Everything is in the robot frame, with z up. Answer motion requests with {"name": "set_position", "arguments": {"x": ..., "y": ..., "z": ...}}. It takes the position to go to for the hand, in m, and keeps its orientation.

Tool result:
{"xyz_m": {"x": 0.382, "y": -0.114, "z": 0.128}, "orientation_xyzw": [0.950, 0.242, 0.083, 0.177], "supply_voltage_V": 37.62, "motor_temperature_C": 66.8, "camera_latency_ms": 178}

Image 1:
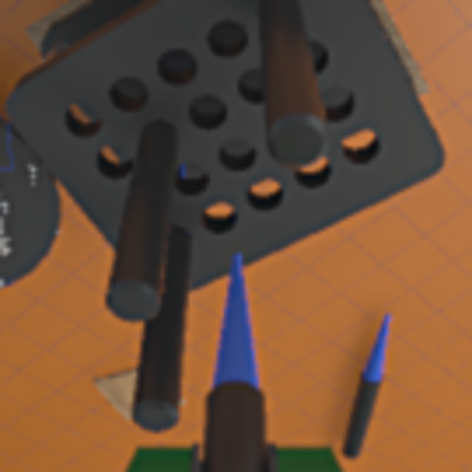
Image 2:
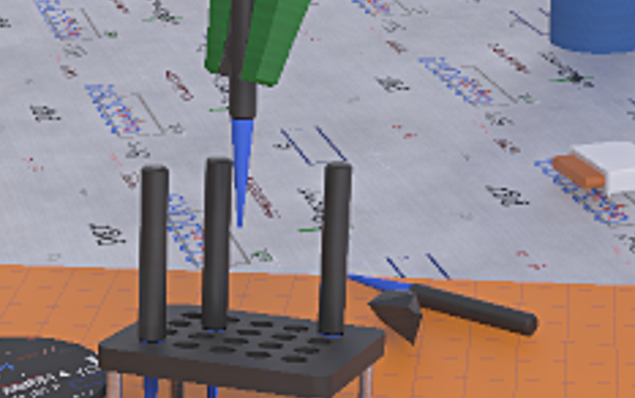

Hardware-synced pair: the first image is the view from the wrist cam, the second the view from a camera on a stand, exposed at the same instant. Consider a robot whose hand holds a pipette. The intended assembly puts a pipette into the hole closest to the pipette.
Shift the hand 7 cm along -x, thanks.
{"name": "set_position", "arguments": {"x": 0.312, "y": -0.114, "z": 0.128}}
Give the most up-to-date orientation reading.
[0.950, 0.242, 0.083, 0.177]
